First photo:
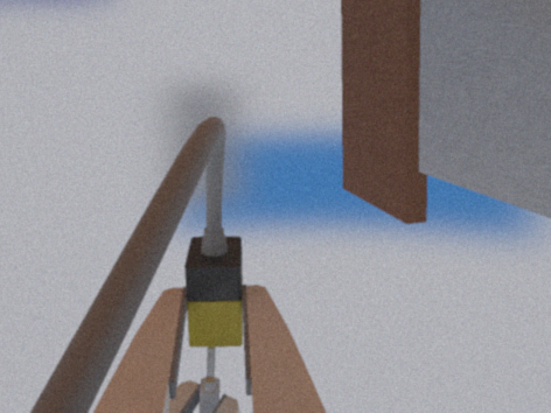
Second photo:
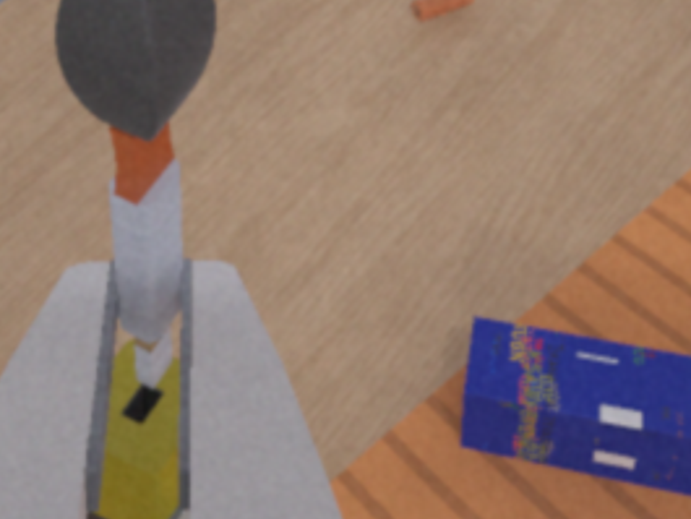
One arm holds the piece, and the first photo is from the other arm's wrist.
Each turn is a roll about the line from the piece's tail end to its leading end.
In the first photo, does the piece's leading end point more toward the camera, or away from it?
toward
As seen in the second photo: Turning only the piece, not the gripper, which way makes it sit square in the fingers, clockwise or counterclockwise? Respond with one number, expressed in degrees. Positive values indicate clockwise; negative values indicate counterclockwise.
-31
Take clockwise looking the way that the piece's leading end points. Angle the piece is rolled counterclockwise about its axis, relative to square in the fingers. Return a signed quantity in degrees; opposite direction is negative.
-31
